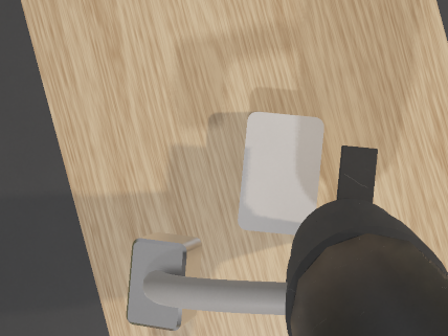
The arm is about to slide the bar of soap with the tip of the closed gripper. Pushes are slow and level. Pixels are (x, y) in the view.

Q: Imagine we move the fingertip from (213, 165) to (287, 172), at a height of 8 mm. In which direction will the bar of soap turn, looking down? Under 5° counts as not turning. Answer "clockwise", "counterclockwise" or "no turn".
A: no turn
